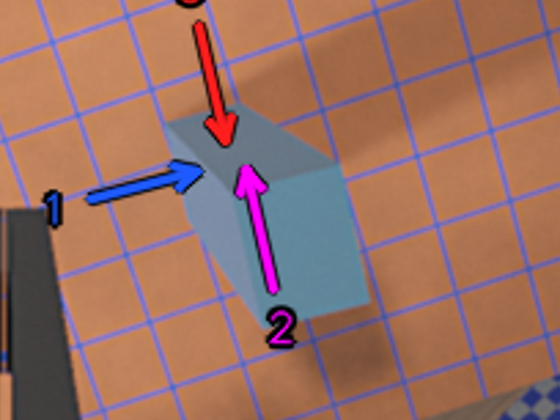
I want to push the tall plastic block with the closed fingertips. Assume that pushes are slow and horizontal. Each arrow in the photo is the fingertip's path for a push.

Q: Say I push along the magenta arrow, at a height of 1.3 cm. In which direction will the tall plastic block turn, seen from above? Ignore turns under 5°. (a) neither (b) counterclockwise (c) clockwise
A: b
